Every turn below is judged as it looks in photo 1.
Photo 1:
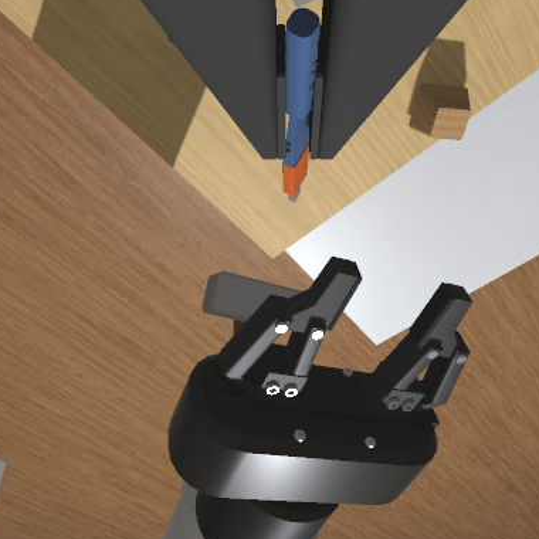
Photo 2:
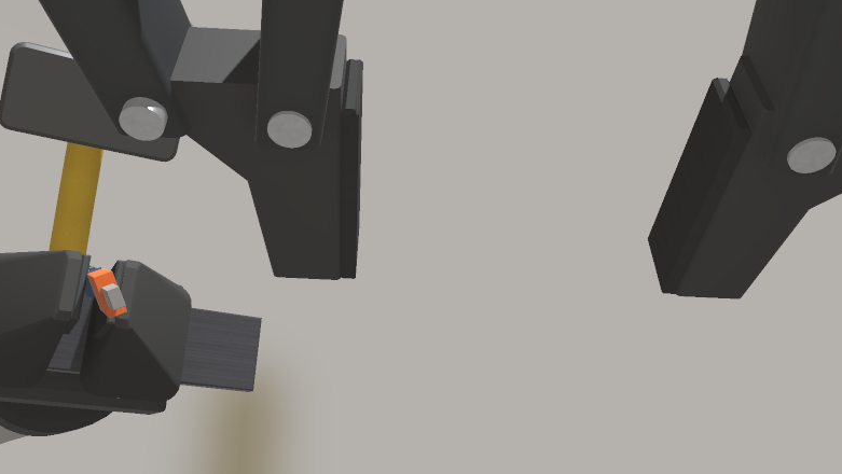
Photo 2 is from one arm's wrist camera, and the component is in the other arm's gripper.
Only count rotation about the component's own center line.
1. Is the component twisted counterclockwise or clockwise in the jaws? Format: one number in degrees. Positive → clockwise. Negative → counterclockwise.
30

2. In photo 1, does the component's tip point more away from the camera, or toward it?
Away
